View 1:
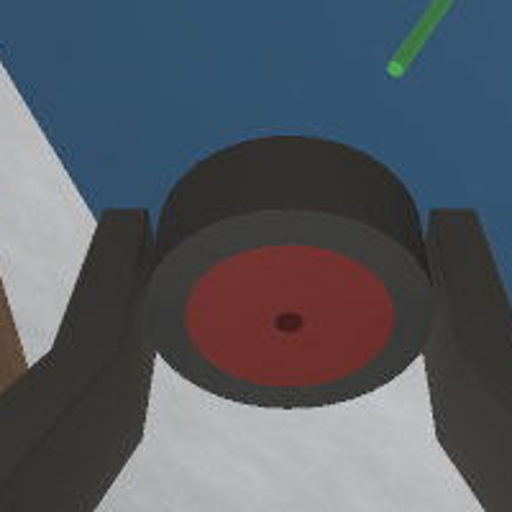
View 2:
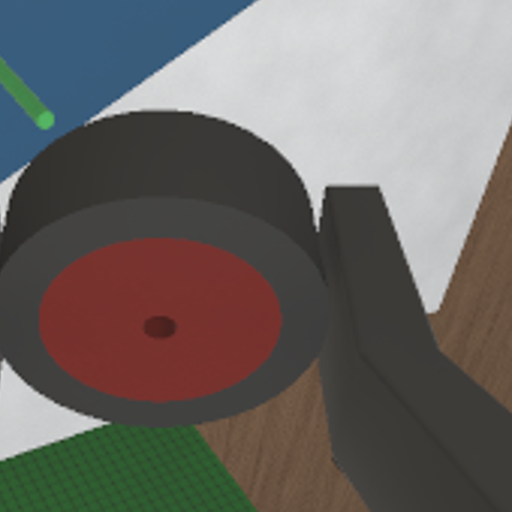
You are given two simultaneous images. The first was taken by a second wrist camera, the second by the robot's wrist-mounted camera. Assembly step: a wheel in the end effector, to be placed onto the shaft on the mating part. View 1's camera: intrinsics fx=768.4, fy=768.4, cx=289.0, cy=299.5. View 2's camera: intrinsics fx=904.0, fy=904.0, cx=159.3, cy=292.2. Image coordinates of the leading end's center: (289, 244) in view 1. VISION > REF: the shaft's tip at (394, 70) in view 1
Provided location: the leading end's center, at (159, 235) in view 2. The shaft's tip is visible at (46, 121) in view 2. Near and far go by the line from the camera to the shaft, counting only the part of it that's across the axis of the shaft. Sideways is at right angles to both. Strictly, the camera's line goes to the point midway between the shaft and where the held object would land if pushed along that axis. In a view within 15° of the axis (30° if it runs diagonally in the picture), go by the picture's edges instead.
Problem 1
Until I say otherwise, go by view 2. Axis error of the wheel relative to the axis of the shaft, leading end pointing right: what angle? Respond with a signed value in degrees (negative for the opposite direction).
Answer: 27
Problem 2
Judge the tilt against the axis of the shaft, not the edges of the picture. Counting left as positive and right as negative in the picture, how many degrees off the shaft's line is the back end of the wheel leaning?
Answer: 27°
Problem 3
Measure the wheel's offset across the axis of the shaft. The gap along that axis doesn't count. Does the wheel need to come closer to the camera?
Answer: No.
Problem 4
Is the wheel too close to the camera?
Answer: Yes.
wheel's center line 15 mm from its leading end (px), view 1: (289, 307)
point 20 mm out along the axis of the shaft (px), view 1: (353, 129)
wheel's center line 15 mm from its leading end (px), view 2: (159, 309)
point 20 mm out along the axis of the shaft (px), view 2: (90, 170)
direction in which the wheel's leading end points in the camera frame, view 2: [0.00, -0.72, 0.70]
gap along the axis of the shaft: 47.7 mm
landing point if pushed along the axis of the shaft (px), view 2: (40, 103)
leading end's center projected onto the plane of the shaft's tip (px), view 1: (397, 87)
